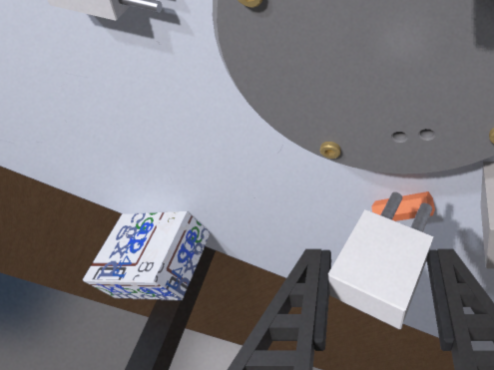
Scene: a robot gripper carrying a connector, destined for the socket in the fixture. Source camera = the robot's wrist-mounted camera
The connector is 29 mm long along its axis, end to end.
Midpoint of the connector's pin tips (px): (411, 201)
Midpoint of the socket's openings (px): (413, 136)
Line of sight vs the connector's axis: 52 degrees
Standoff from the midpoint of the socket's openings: 20.9 mm
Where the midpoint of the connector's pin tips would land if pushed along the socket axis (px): (414, 140)
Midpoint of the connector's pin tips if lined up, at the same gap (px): (409, 197)

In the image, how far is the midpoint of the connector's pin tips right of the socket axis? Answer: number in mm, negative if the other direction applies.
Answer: 0.5

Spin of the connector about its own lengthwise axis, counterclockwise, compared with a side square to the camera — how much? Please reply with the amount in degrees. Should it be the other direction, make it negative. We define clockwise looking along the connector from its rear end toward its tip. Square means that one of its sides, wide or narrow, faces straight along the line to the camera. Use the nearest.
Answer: 9

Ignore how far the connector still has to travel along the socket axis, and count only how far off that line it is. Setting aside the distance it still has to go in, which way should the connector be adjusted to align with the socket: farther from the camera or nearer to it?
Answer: Nearer

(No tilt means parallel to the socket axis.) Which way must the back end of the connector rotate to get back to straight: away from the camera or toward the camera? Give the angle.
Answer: Away from the camera, 8°

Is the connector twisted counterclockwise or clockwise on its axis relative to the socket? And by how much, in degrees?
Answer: 16 degrees clockwise

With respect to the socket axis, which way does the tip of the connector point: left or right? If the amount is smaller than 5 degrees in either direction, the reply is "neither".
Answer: Right

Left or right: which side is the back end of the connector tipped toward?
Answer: Left
